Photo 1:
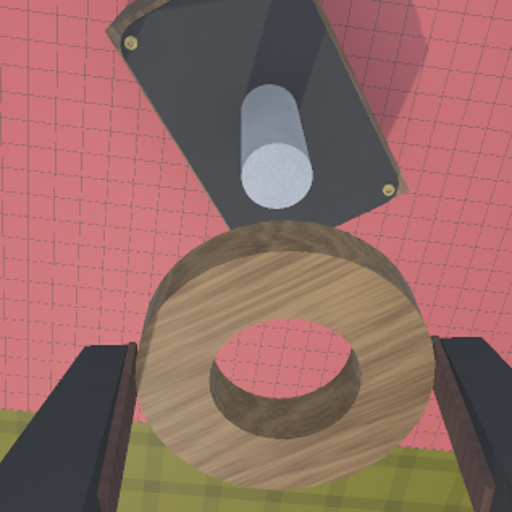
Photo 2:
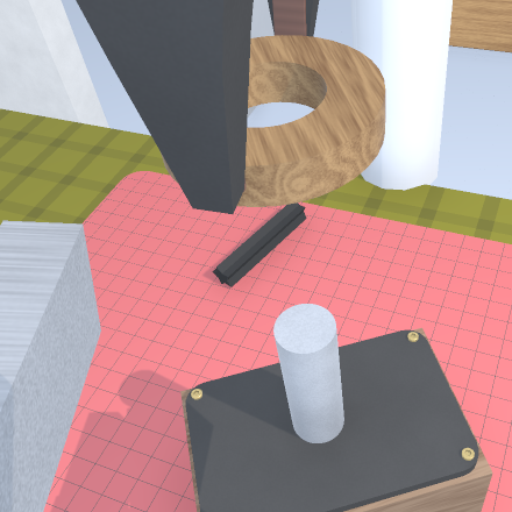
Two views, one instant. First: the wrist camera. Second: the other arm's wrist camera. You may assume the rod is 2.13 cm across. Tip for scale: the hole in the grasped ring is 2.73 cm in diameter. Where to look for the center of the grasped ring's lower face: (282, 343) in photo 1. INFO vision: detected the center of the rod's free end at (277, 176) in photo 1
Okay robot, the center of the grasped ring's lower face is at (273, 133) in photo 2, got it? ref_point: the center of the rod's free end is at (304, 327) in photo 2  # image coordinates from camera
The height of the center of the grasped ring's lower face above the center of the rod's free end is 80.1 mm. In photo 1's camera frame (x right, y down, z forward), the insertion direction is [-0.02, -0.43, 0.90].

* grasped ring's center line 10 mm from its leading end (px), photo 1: (285, 377)
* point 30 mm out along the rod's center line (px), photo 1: (282, 222)
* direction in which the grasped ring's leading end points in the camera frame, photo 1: [-0.02, -0.43, 0.90]
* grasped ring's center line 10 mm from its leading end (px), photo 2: (267, 96)
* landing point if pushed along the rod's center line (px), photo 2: (303, 334)
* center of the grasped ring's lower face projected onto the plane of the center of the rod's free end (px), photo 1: (267, 177)

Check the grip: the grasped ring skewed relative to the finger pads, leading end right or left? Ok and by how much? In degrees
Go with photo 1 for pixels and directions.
0°

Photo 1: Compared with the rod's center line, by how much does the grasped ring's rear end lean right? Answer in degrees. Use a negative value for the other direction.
0

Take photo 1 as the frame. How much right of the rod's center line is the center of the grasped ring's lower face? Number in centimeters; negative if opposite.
-0.29

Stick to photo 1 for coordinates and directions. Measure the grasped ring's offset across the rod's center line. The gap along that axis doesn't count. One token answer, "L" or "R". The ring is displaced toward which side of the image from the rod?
L

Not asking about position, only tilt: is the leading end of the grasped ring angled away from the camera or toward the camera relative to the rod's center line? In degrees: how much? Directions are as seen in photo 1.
0°

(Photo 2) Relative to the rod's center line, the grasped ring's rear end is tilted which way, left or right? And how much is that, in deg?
0°
